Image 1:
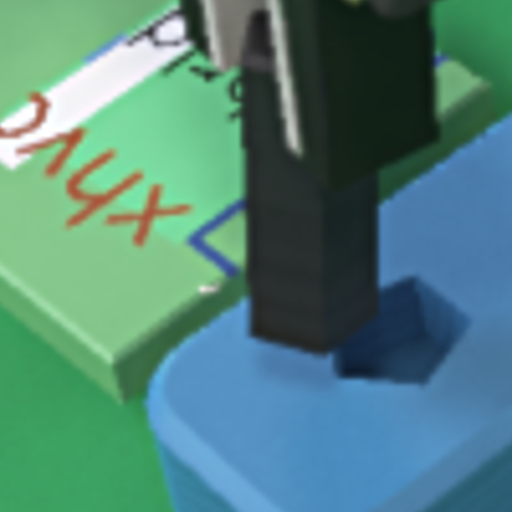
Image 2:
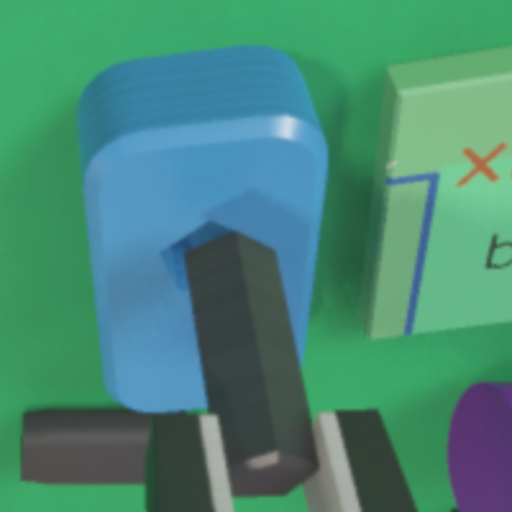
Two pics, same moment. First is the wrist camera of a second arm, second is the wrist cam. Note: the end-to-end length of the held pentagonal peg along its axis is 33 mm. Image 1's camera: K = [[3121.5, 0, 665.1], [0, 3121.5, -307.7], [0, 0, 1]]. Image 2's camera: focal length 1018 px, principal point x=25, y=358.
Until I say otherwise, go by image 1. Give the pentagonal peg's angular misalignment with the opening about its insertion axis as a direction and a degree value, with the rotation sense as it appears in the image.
clockwise 8 deg
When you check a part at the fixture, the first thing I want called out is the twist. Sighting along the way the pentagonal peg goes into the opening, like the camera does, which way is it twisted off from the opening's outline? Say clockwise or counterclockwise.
clockwise
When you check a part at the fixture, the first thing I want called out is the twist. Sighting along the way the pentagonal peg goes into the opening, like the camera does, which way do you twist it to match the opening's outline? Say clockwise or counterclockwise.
counterclockwise
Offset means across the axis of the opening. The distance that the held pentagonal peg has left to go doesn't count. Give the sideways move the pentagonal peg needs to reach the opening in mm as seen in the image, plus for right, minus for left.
+8 mm
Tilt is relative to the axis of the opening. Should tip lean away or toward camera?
away
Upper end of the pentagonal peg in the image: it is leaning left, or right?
right
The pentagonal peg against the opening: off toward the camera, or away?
toward the camera
